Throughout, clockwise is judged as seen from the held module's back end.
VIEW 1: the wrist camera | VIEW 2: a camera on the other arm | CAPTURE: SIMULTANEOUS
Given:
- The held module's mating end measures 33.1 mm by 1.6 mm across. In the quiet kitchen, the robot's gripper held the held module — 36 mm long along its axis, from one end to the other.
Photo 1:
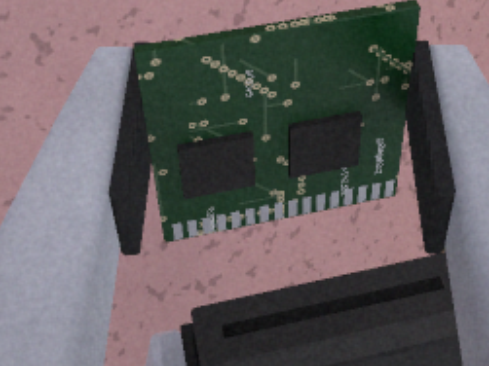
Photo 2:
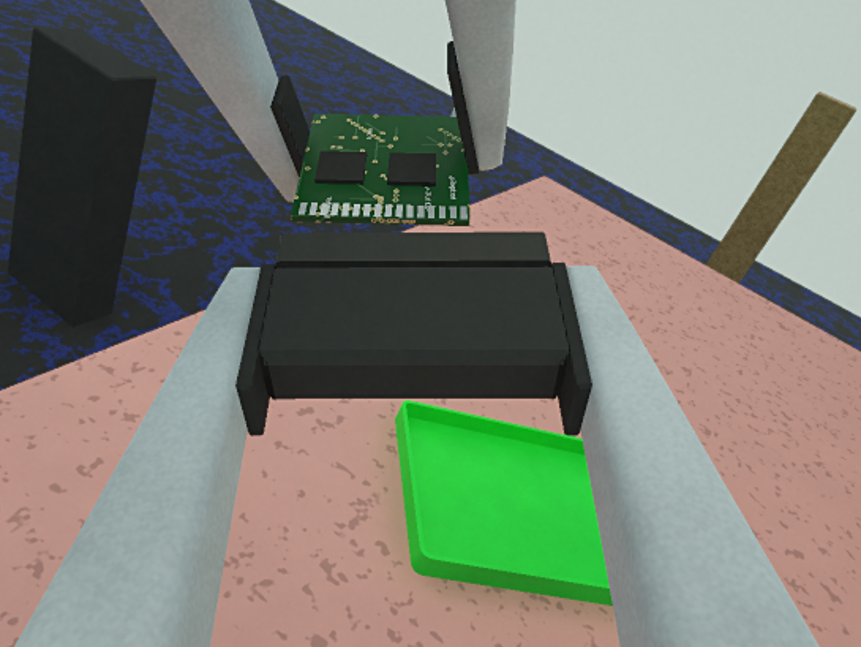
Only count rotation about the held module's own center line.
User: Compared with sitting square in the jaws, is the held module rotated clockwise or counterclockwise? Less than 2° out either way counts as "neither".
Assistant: counterclockwise
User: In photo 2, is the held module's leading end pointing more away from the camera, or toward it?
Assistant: toward
